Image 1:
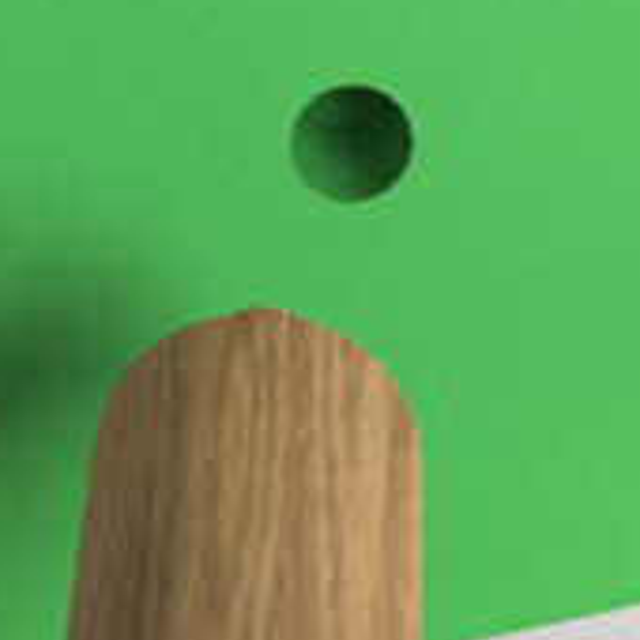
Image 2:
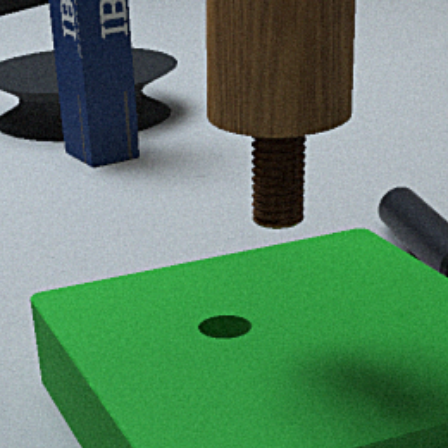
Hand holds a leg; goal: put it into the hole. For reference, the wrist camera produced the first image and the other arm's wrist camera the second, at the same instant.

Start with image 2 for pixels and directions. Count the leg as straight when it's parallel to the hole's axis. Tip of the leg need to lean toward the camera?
Yes
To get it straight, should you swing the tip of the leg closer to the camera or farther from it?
closer
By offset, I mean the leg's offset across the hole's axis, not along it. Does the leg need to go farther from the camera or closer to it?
Farther from the camera, by 6.5 mm.
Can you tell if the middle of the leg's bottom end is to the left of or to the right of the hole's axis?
Right
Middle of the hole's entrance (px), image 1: (351, 144)
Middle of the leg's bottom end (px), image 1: (263, 357)
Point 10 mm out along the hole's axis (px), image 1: (356, 185)
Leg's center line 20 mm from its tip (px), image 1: (255, 466)
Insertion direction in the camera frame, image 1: [0.00, -0.53, 0.85]
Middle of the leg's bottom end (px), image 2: (277, 219)
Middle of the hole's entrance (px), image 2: (225, 326)
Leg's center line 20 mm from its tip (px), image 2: (279, 111)
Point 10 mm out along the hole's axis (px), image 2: (223, 281)
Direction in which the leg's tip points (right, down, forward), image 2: [0.04, 0.81, 0.59]
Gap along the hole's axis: 25.1 mm
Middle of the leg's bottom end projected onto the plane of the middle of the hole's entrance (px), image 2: (277, 339)
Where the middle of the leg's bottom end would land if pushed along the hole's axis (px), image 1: (259, 242)
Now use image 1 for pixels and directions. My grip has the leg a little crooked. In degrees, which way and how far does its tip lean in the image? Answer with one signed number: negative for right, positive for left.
-2.5°
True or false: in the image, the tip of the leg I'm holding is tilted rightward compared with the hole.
True
